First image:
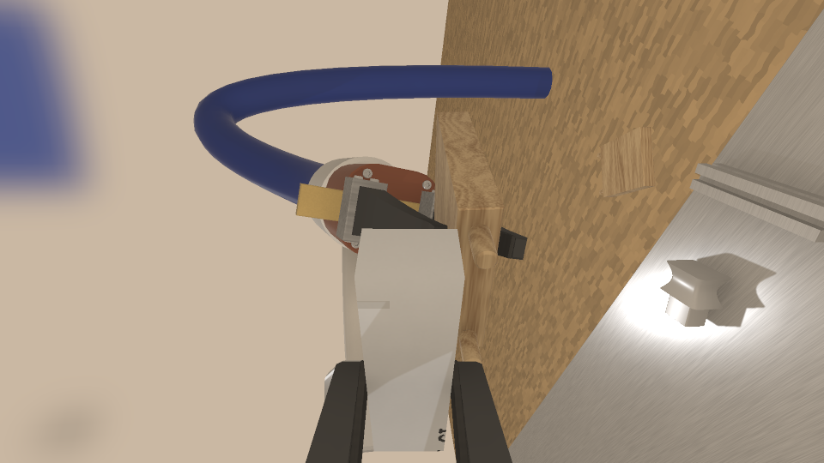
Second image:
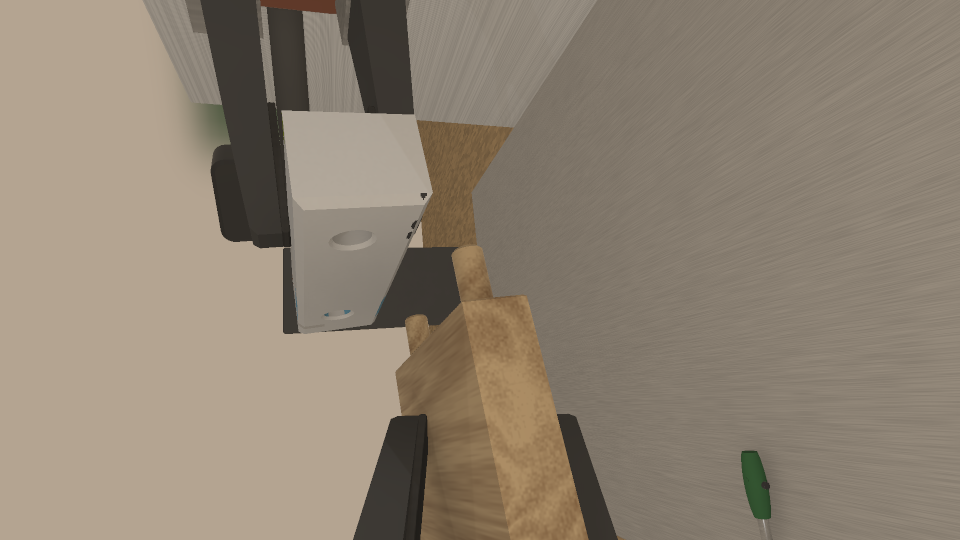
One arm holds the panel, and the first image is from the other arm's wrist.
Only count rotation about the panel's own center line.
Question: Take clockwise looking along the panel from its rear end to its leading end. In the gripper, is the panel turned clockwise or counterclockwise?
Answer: clockwise
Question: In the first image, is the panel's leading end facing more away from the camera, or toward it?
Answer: toward
